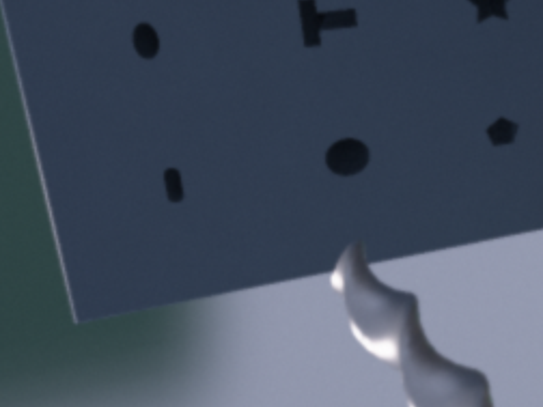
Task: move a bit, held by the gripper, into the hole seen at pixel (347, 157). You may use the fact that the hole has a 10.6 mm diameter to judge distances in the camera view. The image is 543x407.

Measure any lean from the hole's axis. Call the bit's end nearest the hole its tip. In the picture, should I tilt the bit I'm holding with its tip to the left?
No
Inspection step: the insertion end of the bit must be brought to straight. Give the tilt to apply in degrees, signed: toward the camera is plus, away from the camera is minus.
8°
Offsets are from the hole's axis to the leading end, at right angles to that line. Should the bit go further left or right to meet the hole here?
left
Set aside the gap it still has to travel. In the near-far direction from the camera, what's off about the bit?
It's too near the camera.
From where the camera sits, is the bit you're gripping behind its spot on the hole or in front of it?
In front
